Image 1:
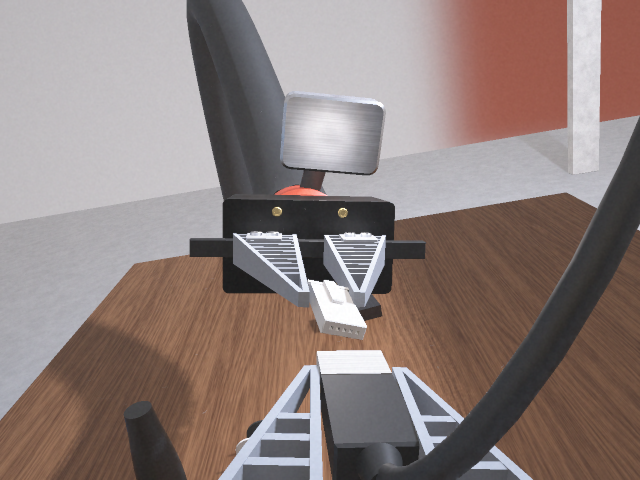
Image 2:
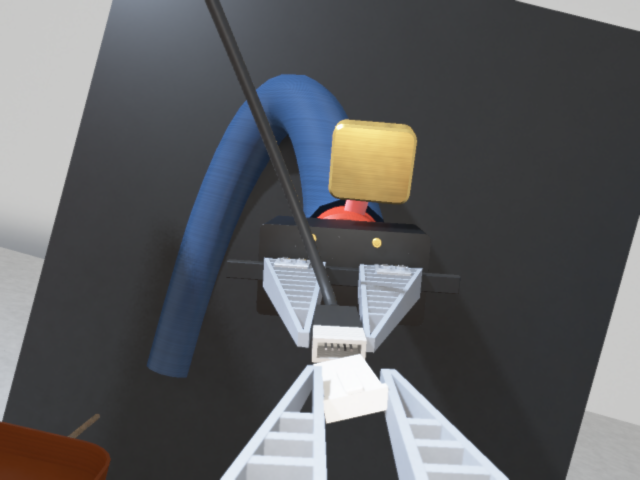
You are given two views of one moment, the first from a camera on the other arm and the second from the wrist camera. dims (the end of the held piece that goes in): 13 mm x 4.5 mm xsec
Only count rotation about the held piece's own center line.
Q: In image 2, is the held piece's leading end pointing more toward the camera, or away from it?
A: Away
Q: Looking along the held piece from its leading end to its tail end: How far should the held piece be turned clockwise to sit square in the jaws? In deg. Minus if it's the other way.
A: -14
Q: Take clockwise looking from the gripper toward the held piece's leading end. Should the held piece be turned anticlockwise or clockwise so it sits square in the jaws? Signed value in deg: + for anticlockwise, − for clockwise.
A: -14
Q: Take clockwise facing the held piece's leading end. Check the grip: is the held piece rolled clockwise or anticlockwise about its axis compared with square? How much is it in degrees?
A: Clockwise, 14 degrees
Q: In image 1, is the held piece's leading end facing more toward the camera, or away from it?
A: Toward
